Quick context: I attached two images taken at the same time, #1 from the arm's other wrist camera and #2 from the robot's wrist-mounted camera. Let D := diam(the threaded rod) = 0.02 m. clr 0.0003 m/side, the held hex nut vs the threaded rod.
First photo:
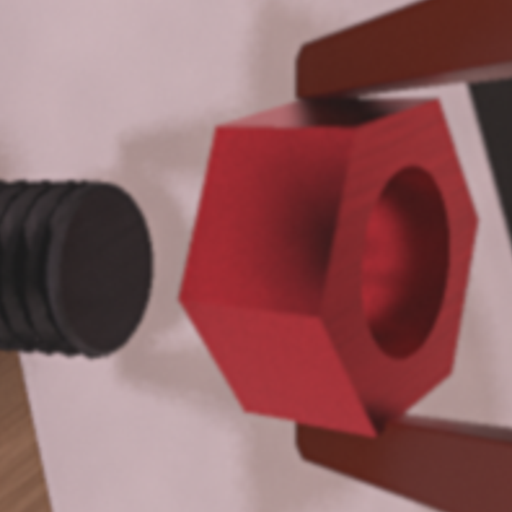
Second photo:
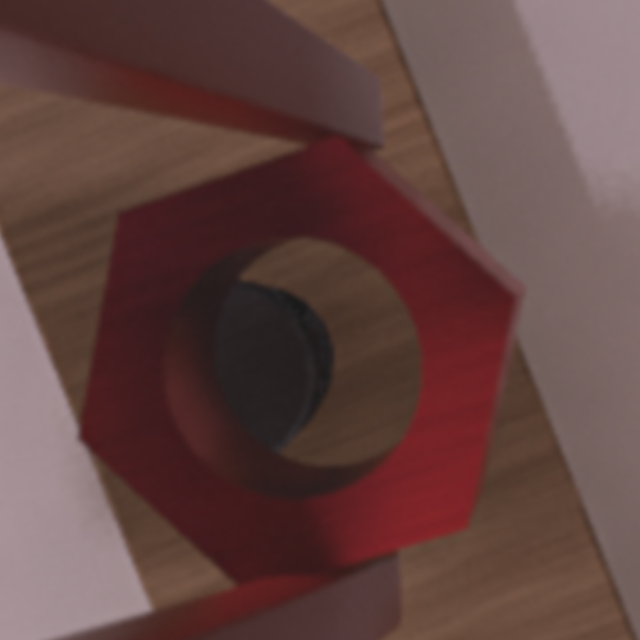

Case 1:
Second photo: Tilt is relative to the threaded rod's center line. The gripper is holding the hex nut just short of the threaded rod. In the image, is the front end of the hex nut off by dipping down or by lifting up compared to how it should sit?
up
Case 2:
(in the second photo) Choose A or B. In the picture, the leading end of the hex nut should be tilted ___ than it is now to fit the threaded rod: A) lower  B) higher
A
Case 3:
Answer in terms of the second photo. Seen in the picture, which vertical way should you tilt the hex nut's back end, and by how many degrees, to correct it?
Up, 3.1°
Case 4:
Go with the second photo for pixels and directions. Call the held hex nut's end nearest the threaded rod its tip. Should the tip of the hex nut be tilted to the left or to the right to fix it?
The tip should be tilted to the left.
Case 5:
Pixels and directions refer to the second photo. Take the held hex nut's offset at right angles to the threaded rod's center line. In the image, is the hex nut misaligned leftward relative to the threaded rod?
No
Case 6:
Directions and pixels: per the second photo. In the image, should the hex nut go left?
Yes
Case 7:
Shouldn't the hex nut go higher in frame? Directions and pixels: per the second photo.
No
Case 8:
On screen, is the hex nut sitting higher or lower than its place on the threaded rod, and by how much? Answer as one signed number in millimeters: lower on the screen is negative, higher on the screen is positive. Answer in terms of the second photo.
+2.9 mm
